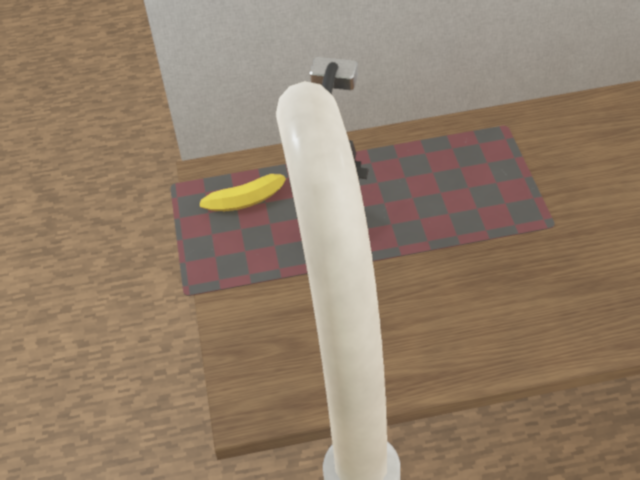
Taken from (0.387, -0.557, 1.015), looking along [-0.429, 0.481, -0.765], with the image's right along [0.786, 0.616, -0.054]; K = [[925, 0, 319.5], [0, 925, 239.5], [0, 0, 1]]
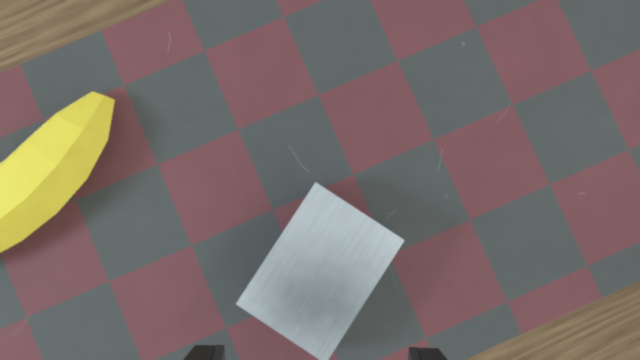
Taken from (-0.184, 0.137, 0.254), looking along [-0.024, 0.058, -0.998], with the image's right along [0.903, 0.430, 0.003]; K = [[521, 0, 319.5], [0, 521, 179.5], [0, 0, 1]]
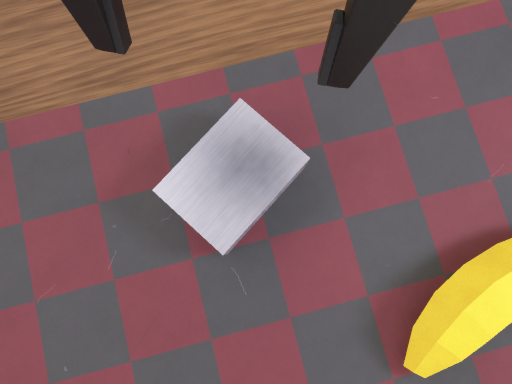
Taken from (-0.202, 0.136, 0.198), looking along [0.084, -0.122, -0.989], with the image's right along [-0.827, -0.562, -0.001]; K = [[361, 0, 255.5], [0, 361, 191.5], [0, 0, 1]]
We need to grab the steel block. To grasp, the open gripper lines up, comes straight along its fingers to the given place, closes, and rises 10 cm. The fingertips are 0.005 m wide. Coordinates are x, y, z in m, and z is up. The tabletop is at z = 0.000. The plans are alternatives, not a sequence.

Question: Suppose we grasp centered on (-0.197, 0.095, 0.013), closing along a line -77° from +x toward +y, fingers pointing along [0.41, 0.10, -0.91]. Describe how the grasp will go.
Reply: It slips out as the fingers close.

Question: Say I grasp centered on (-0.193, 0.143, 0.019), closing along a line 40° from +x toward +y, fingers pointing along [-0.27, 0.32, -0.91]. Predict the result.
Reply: It slips out as the fingers close.
